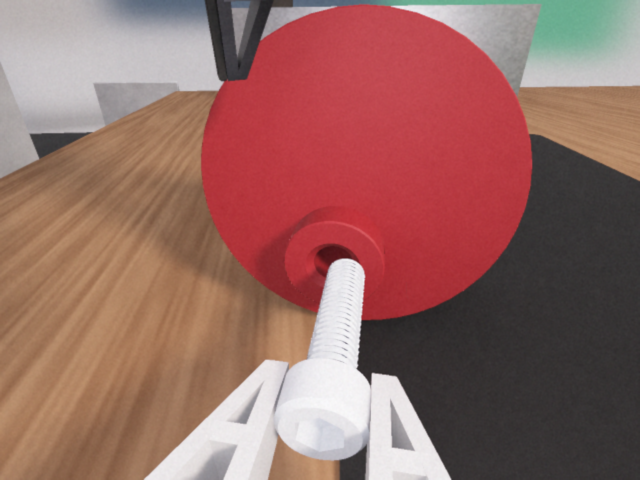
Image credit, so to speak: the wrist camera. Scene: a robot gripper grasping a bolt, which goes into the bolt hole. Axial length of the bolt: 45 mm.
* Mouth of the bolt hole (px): (332, 267)
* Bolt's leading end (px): (346, 273)
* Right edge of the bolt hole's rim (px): (352, 272)
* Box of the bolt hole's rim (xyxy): [312, 249, 353, 284]
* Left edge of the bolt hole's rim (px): (312, 263)
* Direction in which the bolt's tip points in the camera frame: [0.16, -0.49, 0.86]
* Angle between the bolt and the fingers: 0.0°
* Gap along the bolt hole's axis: 1 mm
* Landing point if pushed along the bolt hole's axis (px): (346, 271)
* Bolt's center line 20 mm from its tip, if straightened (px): (336, 325)
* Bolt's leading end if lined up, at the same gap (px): (332, 269)
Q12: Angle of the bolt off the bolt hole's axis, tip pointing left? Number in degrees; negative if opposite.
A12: 0.6
